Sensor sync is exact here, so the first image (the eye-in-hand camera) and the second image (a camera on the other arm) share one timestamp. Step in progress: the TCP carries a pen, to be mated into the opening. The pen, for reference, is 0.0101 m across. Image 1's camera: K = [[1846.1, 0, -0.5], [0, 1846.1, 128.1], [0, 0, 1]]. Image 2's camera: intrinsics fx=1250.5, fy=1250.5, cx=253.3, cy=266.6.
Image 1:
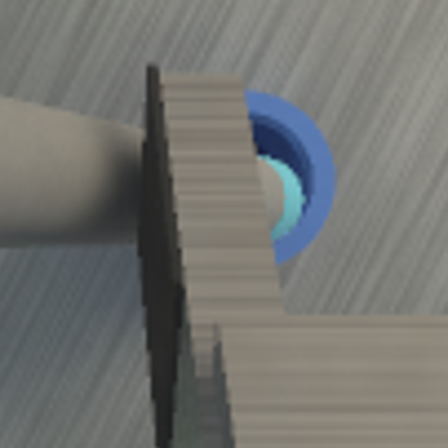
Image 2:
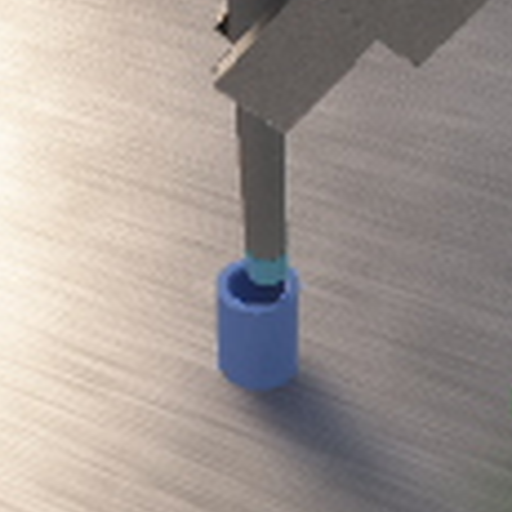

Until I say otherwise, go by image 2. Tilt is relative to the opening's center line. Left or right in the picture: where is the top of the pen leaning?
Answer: Left
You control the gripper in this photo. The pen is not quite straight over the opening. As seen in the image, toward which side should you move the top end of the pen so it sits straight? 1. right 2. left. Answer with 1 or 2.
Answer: 1
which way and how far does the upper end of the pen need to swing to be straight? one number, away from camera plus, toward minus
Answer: +18°
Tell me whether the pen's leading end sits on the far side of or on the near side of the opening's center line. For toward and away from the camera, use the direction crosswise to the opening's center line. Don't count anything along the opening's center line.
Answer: far side
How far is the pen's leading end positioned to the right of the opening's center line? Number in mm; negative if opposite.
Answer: 2.4
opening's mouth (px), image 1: (245, 180)
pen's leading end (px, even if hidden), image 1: (261, 200)
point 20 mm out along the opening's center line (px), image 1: (270, 179)
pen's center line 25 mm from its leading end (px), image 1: (217, 195)
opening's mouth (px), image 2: (257, 284)
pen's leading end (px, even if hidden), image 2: (266, 270)
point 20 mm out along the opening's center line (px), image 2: (257, 222)
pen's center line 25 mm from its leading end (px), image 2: (264, 215)
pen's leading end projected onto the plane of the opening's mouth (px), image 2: (266, 280)
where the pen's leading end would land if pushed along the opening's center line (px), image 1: (256, 200)
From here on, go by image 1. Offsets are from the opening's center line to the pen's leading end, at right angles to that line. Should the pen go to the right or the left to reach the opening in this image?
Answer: The left
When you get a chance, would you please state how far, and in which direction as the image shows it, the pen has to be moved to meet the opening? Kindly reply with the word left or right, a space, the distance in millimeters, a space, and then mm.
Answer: left 1.3 mm
